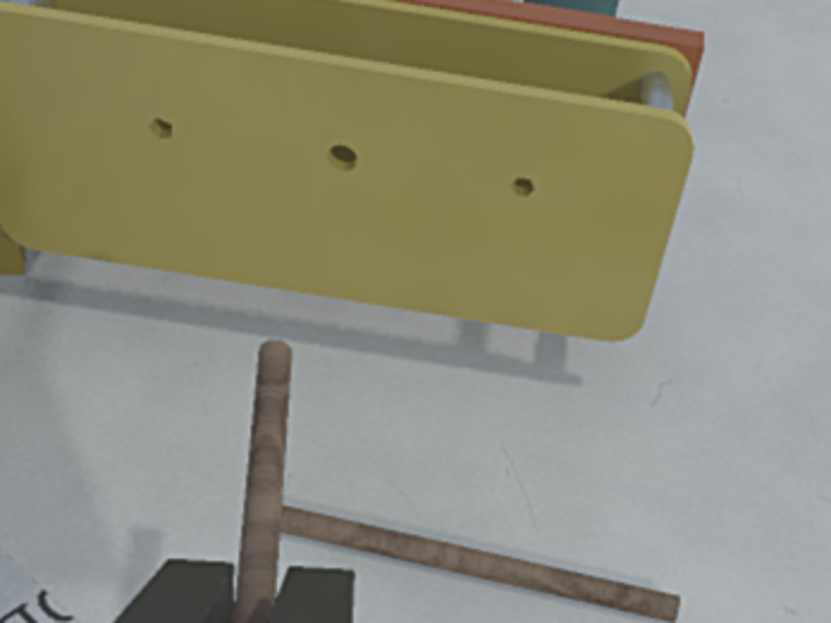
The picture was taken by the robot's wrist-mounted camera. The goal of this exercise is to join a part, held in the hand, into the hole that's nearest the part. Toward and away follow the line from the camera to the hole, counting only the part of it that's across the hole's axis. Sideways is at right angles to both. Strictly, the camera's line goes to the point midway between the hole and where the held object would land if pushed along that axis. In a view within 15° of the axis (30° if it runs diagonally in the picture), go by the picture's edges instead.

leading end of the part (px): (275, 352)
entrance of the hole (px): (342, 158)
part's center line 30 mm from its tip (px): (259, 552)
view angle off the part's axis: 43.9°
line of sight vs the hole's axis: 35.1°
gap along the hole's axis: 45.2 mm
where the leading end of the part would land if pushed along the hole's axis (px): (344, 146)
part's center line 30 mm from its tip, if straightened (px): (210, 546)
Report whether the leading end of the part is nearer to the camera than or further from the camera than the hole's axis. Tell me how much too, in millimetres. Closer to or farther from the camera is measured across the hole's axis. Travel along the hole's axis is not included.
nearer, 2.0 mm
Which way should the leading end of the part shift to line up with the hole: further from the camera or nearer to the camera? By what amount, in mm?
further, 2.0 mm
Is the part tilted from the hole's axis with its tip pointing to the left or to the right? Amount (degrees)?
left, 9.4°
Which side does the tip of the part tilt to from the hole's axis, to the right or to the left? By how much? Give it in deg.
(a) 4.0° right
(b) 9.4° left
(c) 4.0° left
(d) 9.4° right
b
